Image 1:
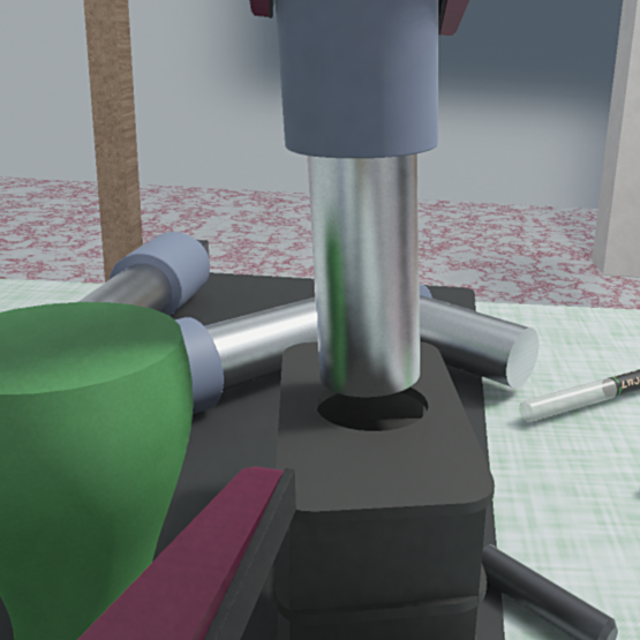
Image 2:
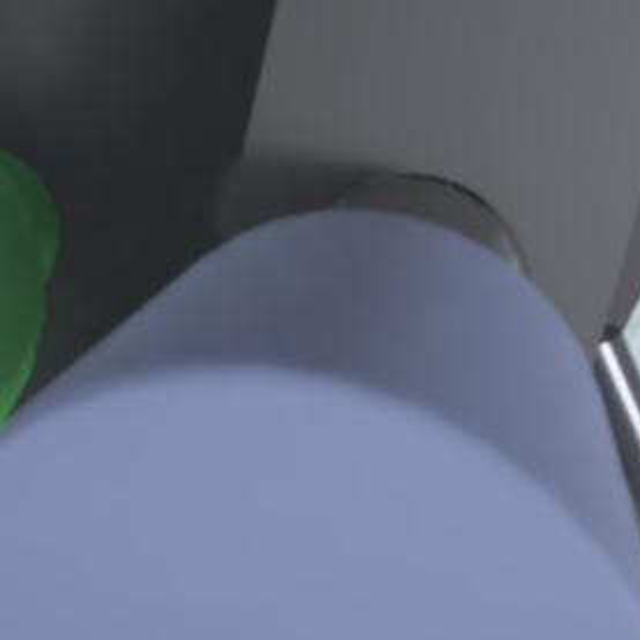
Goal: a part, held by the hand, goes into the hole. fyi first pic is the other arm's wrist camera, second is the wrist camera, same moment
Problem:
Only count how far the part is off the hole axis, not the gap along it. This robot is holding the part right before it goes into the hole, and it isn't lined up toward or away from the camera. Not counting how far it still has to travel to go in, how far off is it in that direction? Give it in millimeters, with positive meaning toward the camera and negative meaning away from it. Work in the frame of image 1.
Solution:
-2.0 mm
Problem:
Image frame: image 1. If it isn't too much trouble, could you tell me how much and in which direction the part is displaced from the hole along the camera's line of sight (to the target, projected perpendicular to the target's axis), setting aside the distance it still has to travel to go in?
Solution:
2.0 mm away from the camera
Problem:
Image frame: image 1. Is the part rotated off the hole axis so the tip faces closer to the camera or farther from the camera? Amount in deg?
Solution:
farther, 1°
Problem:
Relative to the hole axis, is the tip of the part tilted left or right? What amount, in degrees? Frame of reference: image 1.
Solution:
right, 3°
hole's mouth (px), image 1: [372, 403]
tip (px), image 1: [370, 373]
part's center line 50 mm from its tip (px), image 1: [364, 206]
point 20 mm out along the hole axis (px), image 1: [374, 340]
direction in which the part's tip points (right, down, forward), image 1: [0.00, 0.95, 0.32]
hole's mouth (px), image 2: [408, 291]
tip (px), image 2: [407, 288]
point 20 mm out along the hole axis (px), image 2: [409, 324]
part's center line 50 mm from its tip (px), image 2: [372, 395]
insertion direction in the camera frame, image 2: [0.14, -0.12, 0.98]
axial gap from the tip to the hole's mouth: 8.7 mm
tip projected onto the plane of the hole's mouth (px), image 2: [407, 275]
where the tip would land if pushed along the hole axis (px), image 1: [369, 400]
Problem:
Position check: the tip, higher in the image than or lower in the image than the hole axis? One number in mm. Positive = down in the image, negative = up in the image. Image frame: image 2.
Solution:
-2.2
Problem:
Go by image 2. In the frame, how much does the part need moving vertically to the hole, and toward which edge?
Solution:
2.2 mm, toward the bottom edge
